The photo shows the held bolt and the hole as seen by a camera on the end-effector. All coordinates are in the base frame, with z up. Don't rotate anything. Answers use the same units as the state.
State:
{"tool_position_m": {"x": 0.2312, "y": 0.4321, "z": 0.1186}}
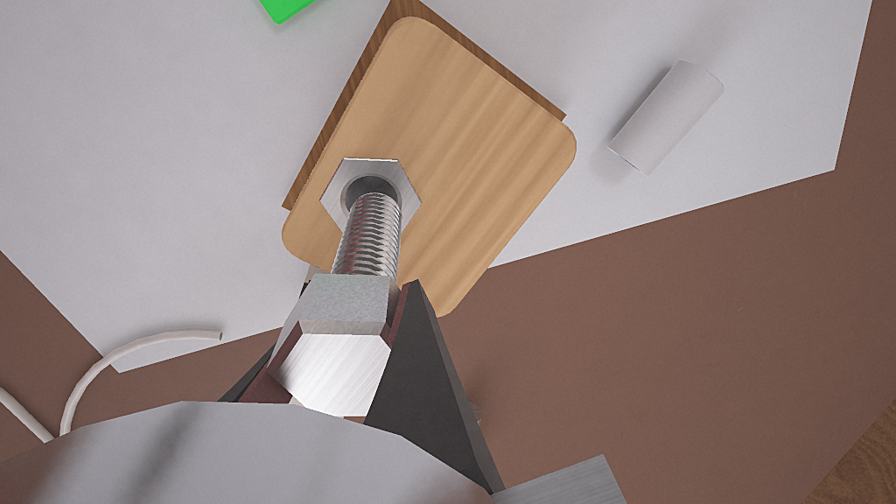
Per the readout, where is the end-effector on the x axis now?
0.2312 m
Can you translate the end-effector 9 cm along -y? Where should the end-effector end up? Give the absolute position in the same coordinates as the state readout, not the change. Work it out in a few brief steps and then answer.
Now at {"x": 0.2312, "y": 0.4321, "z": 0.1186}
Move by {"x": 0.0000, "y": -0.0900, "z": 0.0000}
x: 0.2312 + 0.0000 = 0.2312
y: 0.4321 - 0.0900 = 0.3421
z: 0.1186 + 0.0000 = 0.1186
So: {"x": 0.2312, "y": 0.3421, "z": 0.1186}
